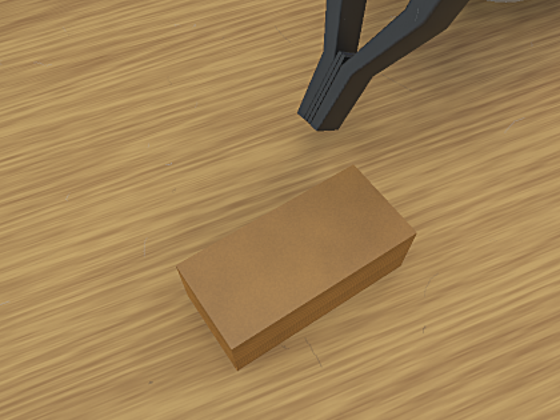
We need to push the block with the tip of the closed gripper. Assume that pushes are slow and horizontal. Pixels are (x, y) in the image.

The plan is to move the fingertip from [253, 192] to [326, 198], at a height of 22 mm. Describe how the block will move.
It slides, and turns clockwise by about 15° (seen from above).
